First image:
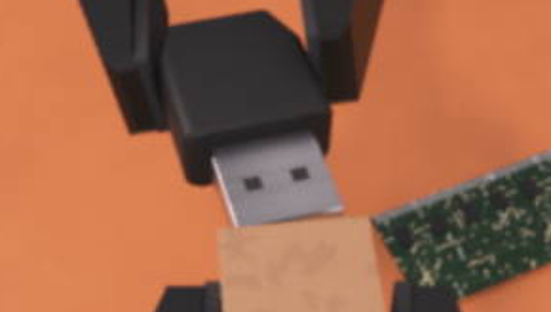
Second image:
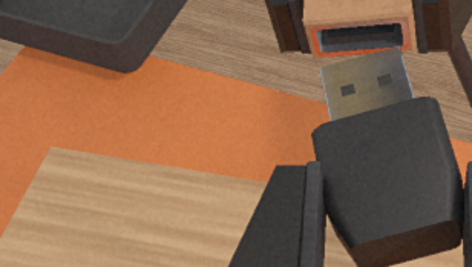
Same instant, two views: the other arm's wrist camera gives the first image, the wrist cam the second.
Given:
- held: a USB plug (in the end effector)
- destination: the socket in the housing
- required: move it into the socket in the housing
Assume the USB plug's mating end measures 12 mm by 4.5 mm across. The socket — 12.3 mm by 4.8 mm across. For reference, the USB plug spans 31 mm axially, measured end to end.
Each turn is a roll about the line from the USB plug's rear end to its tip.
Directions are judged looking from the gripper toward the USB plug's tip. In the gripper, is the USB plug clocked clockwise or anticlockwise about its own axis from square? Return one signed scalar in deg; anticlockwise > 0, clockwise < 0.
10

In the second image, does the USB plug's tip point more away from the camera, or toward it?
Away

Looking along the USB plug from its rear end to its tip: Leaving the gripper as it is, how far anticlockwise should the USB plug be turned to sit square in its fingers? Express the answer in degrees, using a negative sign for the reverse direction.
-10

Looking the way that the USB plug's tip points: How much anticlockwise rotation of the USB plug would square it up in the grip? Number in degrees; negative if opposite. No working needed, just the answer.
-10
